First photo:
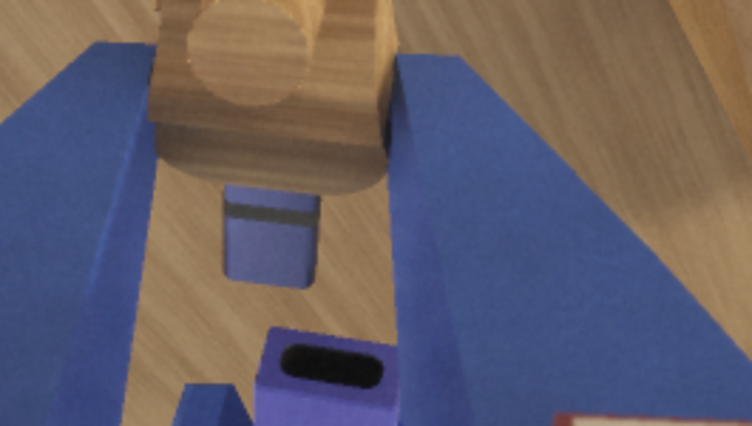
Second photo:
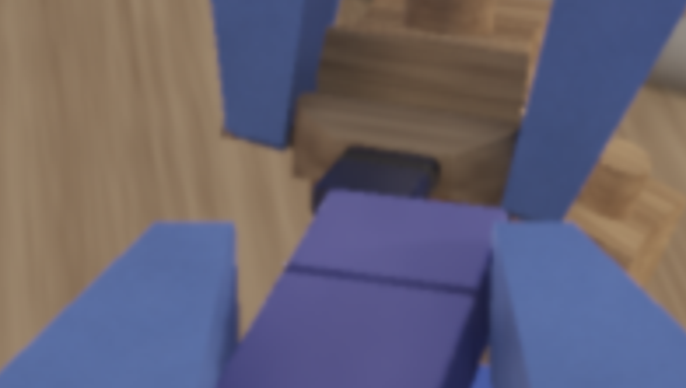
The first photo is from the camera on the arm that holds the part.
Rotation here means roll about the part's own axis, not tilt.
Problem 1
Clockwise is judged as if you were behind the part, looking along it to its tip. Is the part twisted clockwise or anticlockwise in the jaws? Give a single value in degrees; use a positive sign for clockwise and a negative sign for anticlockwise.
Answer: 8

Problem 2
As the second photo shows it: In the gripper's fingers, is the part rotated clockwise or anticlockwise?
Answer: Anticlockwise

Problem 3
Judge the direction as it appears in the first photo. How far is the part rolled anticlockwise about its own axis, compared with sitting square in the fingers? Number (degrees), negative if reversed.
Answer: -8

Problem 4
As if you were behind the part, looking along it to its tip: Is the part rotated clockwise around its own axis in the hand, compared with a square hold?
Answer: Yes

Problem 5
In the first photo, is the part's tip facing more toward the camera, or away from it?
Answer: Away
